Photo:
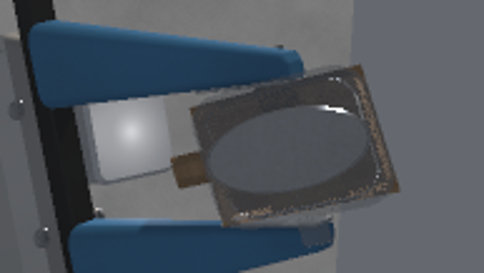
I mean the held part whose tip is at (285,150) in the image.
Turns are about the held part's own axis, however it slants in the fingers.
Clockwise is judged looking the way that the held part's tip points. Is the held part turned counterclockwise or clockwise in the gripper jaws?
clockwise
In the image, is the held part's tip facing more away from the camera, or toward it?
toward
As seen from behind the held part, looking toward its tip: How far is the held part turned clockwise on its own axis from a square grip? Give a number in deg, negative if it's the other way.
6
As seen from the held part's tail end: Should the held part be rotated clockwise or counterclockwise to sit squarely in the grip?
counterclockwise
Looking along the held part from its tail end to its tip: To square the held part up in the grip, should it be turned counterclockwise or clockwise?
counterclockwise
